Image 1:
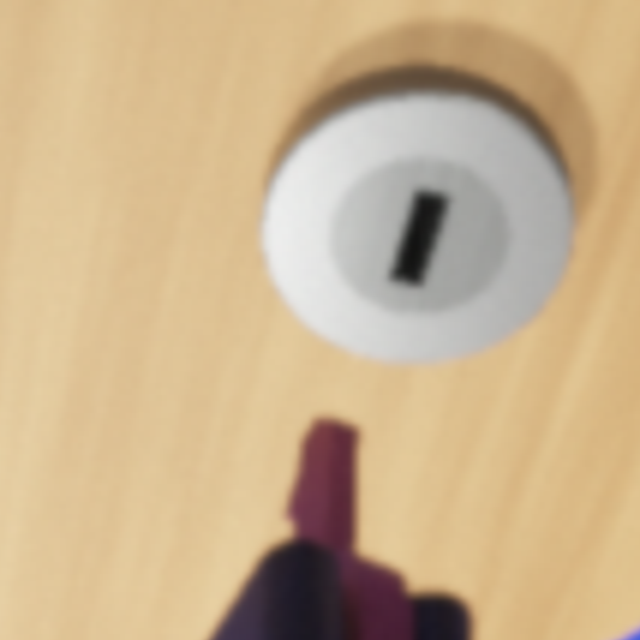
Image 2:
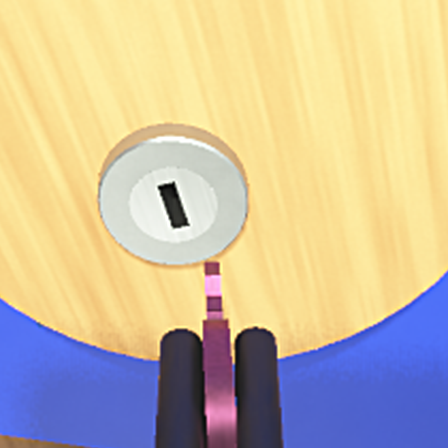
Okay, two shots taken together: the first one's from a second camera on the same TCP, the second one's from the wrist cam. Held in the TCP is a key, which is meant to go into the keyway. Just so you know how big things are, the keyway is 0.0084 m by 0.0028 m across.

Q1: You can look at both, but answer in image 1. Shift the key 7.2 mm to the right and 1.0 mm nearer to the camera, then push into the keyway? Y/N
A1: No. Turn the key 13 deg anticlockwise, as seen from its tail end. Then make that move, and guide it straight in.
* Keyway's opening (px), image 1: (419, 238)
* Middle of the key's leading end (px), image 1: (321, 433)
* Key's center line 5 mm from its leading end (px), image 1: (319, 480)
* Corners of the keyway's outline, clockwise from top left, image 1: (415, 186), (453, 194), (422, 288), (386, 280)
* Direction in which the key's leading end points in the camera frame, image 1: [0.00, -0.72, 0.70]
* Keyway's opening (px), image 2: (173, 205)
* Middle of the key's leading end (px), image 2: (211, 268)
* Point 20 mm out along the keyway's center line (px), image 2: (171, 286)
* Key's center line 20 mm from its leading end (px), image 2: (217, 365)
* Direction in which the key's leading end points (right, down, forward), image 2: [-0.08, -0.70, 0.71]
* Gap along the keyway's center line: 21.9 mm
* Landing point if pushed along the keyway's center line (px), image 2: (210, 180)
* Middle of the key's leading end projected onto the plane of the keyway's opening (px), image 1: (323, 252)
